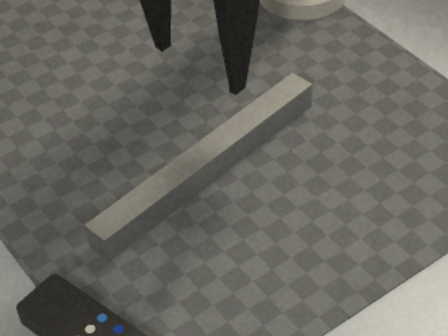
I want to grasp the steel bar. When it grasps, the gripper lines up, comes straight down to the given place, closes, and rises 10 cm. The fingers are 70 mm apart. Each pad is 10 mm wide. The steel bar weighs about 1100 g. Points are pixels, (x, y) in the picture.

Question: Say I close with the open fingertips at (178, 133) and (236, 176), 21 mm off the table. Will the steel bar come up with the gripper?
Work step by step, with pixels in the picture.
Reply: Way in: clear.
The fingers overlap it by 4 mm from their tips.
Width at the pads: 23 mm
Once gripped, the pads press on it head-on.
Weight: about 1100 g
Center of mass: (206, 161), 0 mm horizontally from the middle of where it's gripped
The pads can hold that.
Answer: Yes
